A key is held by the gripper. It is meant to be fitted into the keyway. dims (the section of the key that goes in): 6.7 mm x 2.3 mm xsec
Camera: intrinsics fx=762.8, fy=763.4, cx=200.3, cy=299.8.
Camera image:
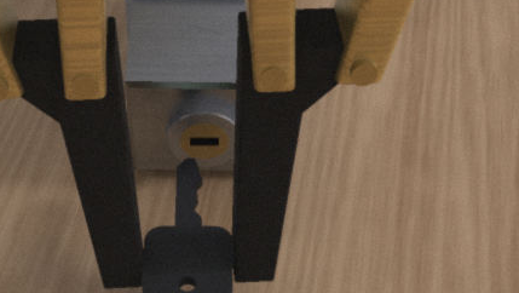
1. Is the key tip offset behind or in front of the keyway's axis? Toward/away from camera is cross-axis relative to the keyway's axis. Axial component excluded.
behind
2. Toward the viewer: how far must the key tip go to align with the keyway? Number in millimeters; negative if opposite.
2
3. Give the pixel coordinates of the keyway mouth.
(204, 141)
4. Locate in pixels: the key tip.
(190, 161)
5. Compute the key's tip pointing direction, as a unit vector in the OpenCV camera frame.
[0.01, -0.84, 0.54]
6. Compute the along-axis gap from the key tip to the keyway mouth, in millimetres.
5
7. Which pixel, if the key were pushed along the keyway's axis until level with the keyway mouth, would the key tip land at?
(190, 146)
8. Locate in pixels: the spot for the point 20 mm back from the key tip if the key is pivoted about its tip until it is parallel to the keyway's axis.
(189, 222)
